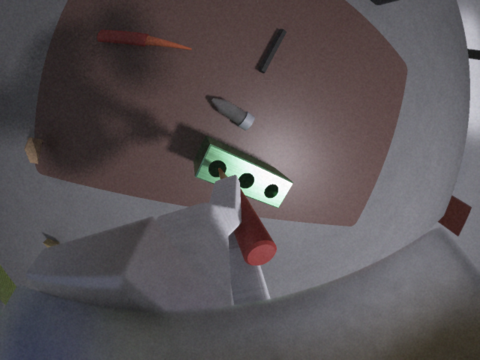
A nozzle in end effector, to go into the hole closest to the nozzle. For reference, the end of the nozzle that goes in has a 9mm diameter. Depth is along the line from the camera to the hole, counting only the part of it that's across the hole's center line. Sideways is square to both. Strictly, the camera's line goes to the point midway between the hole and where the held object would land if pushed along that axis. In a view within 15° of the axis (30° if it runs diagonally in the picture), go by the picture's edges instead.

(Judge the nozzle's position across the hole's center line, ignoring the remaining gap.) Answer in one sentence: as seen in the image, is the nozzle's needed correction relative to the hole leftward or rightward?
Its needed correction is leftward.
